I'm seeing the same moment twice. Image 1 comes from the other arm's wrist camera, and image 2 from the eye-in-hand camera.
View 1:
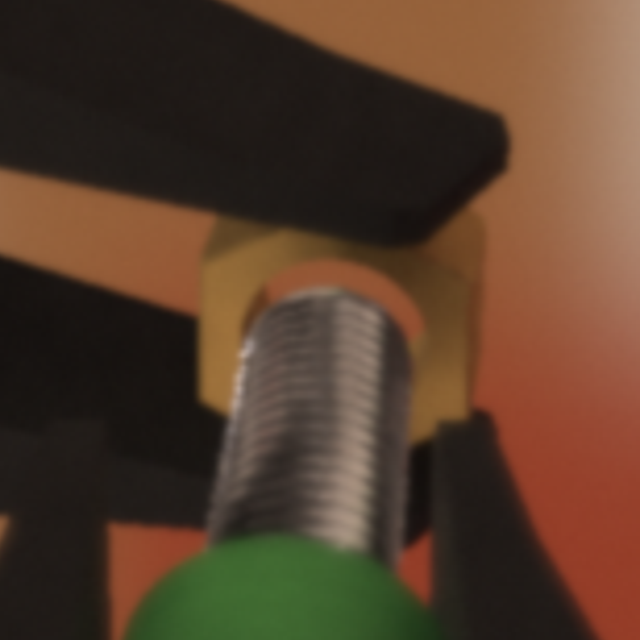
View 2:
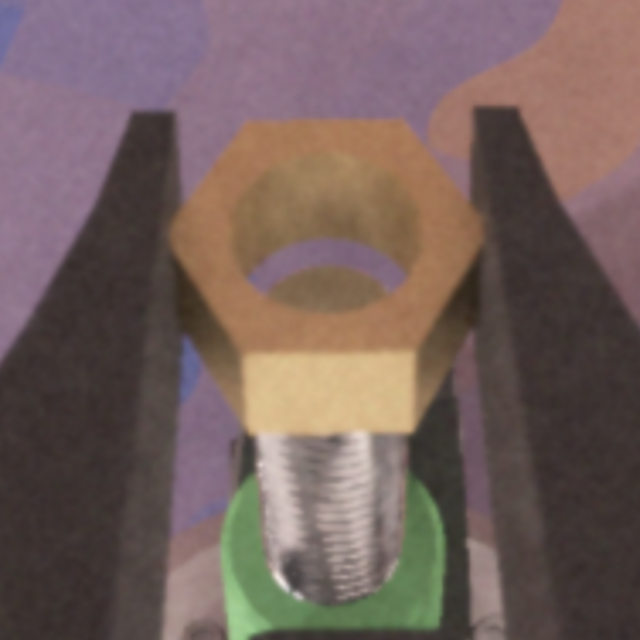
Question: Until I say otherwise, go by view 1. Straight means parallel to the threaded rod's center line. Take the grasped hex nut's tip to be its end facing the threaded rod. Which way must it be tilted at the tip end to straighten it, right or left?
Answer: right
